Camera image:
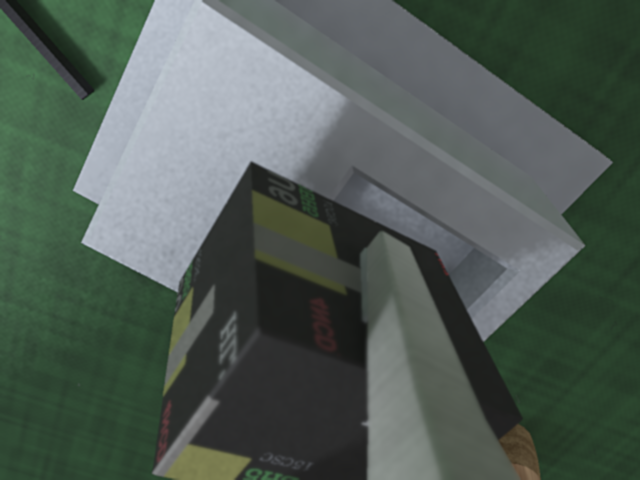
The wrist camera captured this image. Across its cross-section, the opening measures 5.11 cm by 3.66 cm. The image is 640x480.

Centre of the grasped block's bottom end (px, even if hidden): (309, 264)
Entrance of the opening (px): (393, 274)
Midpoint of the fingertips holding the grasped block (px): (325, 321)
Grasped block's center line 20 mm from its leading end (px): (320, 324)
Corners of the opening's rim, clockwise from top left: (353, 175), (509, 272), (425, 356), (280, 276)
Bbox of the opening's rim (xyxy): [280, 175, 509, 356]
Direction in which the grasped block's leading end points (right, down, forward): [-0.13, -0.58, 0.81]
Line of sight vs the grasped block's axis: 39°
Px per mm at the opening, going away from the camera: 3.0

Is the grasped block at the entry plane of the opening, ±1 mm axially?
No
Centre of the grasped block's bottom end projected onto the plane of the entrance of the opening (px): (314, 228)

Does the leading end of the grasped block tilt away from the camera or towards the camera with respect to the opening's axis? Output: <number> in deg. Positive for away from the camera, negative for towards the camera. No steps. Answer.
-6

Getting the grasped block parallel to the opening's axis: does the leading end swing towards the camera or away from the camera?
Away

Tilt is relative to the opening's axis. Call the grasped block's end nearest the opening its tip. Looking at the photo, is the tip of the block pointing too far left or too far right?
It's pointing too far left.

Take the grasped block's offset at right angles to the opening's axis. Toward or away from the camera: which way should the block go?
Away from the camera
